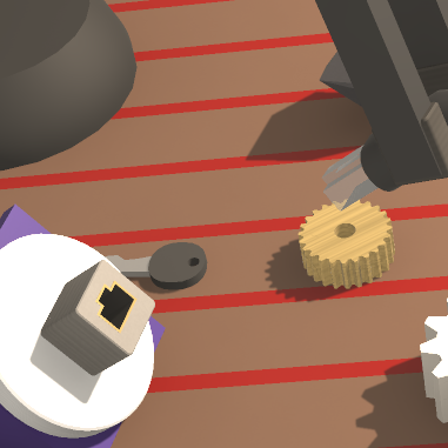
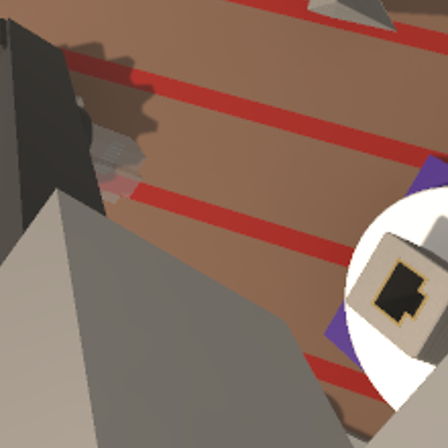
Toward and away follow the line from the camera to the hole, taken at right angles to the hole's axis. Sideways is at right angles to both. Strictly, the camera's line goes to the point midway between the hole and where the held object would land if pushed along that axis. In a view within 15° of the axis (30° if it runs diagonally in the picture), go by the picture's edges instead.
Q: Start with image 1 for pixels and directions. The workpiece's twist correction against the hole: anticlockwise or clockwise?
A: The twist correction is anticlockwise.
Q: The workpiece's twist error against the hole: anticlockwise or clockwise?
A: The twist error is clockwise.
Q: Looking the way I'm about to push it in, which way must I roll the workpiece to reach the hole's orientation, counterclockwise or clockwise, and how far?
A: Counterclockwise, 9°.
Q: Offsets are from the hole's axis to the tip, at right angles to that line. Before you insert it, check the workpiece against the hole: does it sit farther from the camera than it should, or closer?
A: Farther
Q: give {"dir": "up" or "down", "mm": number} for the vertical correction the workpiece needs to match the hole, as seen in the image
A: {"dir": "up", "mm": 3.7}
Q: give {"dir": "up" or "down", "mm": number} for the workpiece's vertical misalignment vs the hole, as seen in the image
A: {"dir": "down", "mm": 3.7}
